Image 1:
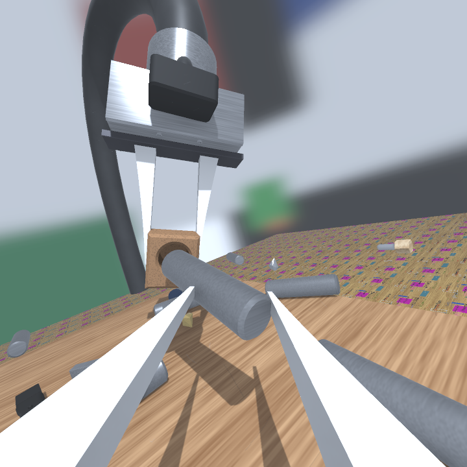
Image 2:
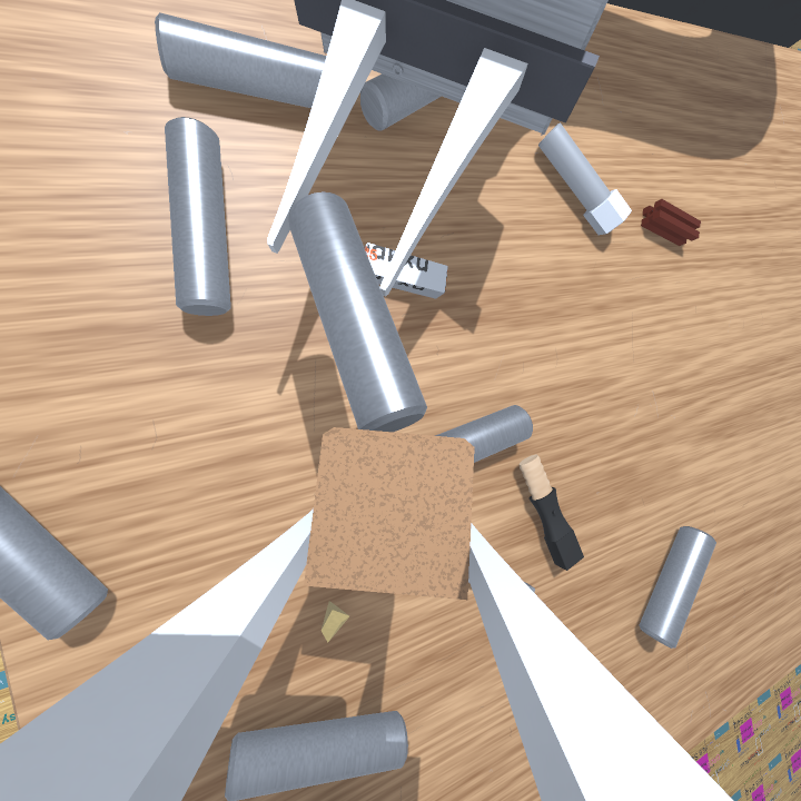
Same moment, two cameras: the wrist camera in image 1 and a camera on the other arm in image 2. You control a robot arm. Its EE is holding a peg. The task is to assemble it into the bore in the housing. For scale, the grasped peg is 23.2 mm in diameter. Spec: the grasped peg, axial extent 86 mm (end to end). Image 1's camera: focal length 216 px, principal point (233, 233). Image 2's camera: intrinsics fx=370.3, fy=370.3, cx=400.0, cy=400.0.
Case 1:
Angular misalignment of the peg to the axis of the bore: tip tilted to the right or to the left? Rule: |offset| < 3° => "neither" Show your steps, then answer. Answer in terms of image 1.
Tip at (175, 263)
50 mm back along its center line: (213, 289)
If it were straight, that would be at (177, 287)
The difference has a component of 36.9 px to the right
At about 1.79 px/mm, that's 36.9 / 1.79 = 20.6 mm
Its back end leans asin(20.6 / 50) = 24° that way, so its tip points to the left
So: Left
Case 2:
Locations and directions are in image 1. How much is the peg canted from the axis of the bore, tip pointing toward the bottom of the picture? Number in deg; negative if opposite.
-6
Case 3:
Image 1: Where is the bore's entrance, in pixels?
(174, 259)
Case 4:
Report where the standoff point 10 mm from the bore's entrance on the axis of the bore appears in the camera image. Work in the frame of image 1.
(174, 262)
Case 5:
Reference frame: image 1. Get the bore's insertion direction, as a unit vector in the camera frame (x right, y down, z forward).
[-0.28, -0.12, 0.95]
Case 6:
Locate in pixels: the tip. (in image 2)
(395, 425)
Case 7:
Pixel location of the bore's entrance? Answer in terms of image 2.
(396, 438)
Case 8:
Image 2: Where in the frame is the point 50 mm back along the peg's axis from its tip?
(347, 294)
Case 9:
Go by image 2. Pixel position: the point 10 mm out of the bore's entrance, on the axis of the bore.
(399, 407)
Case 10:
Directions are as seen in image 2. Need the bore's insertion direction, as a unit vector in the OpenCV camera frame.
[-0.08, 0.98, -0.20]
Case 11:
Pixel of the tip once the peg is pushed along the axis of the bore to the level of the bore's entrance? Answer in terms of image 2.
(394, 439)
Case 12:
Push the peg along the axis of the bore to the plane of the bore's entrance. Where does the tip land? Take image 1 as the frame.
(174, 262)
